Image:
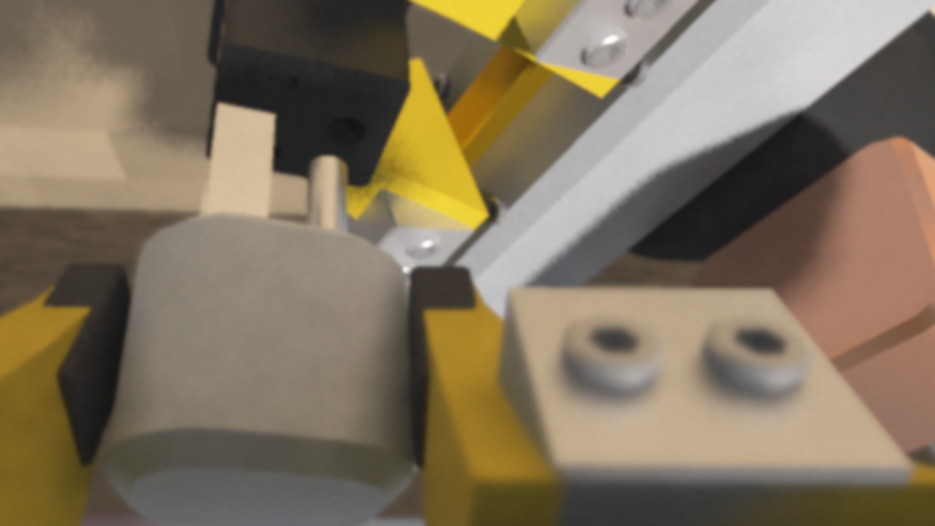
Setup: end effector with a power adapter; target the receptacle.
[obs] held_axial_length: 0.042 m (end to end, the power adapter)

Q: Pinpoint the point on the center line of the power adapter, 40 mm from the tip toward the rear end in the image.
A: (261, 479)

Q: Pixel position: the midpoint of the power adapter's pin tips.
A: (280, 157)

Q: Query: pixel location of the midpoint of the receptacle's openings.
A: (303, 123)

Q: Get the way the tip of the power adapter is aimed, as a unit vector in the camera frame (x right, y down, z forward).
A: [-0.01, -0.87, 0.49]

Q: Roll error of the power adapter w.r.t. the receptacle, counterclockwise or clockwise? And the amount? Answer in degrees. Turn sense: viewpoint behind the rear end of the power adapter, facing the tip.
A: clockwise, 1°

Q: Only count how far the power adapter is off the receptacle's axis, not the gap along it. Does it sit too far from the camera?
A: No.

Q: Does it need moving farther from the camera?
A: Yes.

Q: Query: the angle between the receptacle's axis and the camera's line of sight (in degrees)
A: 46°

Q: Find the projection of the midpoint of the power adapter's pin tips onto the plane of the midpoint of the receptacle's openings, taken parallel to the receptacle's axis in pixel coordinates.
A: (283, 100)

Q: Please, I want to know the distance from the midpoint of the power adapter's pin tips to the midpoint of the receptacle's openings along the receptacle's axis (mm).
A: 9.5 mm
